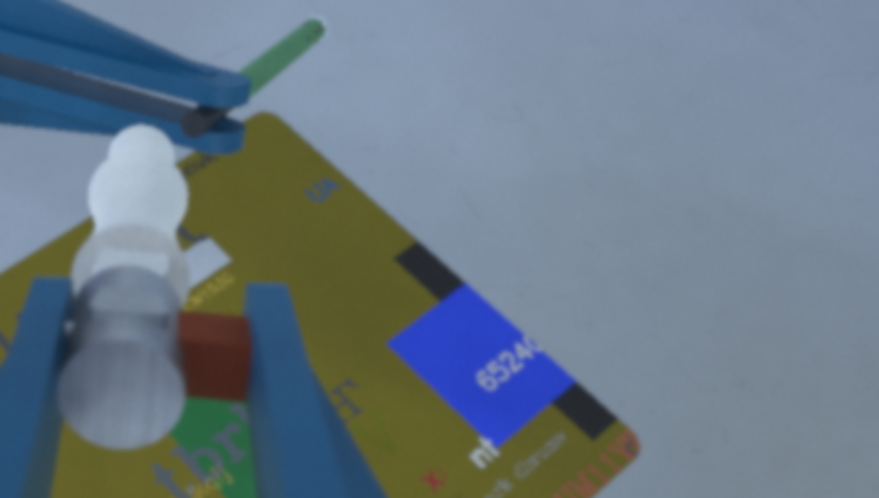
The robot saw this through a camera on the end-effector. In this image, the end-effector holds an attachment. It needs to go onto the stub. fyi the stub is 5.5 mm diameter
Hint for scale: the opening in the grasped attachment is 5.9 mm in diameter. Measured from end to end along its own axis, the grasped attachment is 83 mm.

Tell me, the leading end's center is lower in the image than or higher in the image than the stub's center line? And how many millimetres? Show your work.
Leading end at [141, 156], stub at [193, 124]
Gap along the axis ≈ 26.2 mm
Pushed straight on, it lands at [189, 119]
Its miss has a component of 4.5 px up in the image
Scale that way ≈ 4.81 px/mm
Offset = 4.5 / 4.81 = 0.9 mm
=> 0.9 mm higher
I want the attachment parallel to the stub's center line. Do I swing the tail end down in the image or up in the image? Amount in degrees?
1 degree up
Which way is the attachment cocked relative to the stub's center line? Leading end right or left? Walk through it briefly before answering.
Leading end at [141, 156]
50 mm back along its center line: [131, 270]
If it were straight, that would be at [11, 256]
The difference has a component of 112.7 px right
At about 6.57 px/mm, that's 112.7 / 6.57 = 17.2 mm
Its tail end leans asin(17.2 / 50) = 20° that way, so its leading end points left
=> left
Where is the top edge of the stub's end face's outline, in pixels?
[193, 111]
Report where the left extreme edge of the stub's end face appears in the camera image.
[180, 123]
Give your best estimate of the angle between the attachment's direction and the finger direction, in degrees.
0
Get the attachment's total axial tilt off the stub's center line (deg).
20
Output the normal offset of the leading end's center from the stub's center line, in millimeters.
1.3
